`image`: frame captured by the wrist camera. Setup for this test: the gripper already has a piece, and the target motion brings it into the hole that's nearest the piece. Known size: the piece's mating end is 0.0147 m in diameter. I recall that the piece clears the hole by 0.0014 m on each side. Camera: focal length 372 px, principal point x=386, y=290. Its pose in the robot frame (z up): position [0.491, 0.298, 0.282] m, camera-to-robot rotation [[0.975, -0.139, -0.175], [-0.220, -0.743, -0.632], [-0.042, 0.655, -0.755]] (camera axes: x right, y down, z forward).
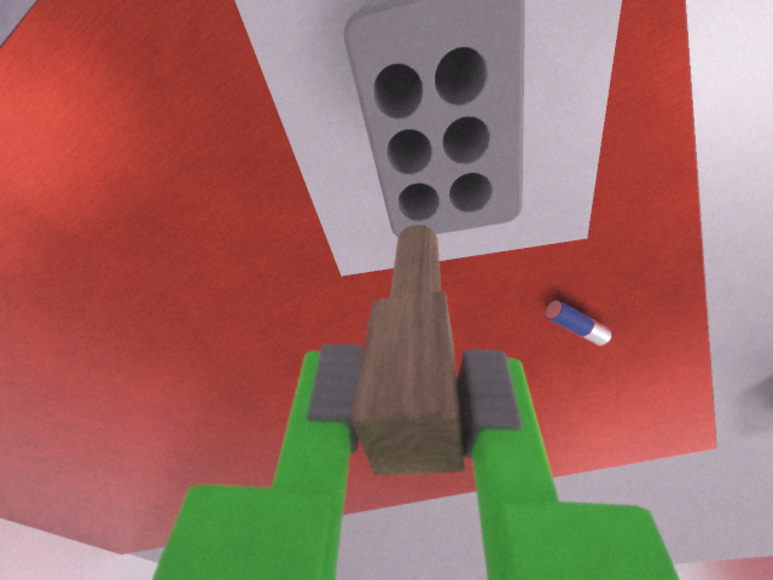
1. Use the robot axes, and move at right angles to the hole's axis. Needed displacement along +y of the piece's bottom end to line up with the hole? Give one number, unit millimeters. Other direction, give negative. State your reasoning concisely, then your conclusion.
Move right ≈ 1.0 mm, along [0.99, -0.13, 0.00]
Move to the far side ≈ 0.6 mm, along [-0.13, -0.99, 0.00]
y: 1.0 × -0.13 + 0.6 × -0.99 = -0.7 mm
Answer: -0.7
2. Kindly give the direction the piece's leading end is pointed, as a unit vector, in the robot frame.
[0.02, -0.12, -0.99]
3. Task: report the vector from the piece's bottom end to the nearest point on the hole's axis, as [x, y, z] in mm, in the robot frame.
[0.9, -0.7, 0.0]
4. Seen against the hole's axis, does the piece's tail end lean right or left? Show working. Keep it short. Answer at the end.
Leading end at x=417, y=243
50 mm back along its center line: x=414, y=335
If it were straight, that would be at x=421, y=351
The difference has a component of 6.5 px left
At about 3.93 px/mm, that's 6.5 / 3.93 = 1.7 mm
Its tail end leans asin(1.7 / 50) = 2° that way, so its leading end points right
Answer: Left
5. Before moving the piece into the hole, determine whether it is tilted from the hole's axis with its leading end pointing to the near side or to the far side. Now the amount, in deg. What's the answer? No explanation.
7 deg to the far side
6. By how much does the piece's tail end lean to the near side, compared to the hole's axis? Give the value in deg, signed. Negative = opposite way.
7
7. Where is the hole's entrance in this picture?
x=418, y=202
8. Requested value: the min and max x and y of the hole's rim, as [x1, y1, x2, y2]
[397, 183, 439, 220]
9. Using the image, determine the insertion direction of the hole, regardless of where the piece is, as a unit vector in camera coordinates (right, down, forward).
[0.04, -0.65, 0.75]
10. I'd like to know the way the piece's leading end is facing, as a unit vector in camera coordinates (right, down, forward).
[0.09, -0.56, 0.82]
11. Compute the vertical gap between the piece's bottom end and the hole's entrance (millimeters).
31.4
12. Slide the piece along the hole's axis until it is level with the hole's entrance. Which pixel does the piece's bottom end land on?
x=416, y=201
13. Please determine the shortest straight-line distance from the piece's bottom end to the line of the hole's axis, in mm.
1.1
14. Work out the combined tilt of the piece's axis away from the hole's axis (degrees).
7
